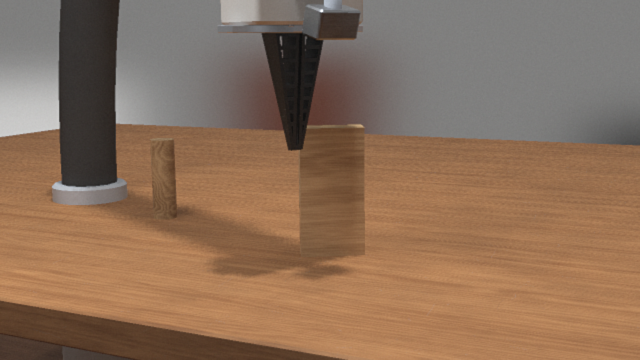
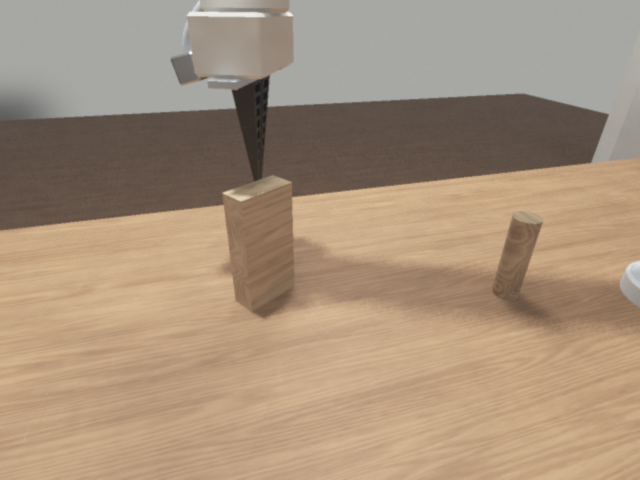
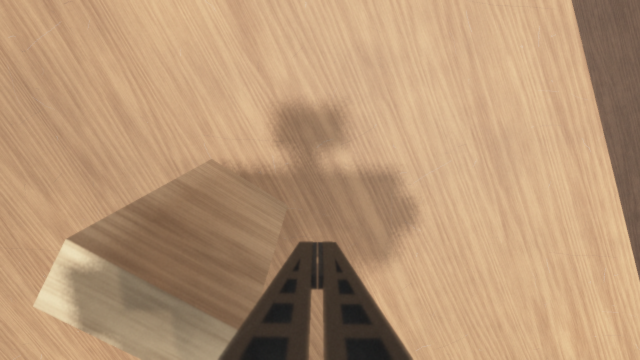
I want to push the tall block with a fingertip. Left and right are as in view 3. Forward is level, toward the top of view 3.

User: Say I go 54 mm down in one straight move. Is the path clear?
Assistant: Yes.
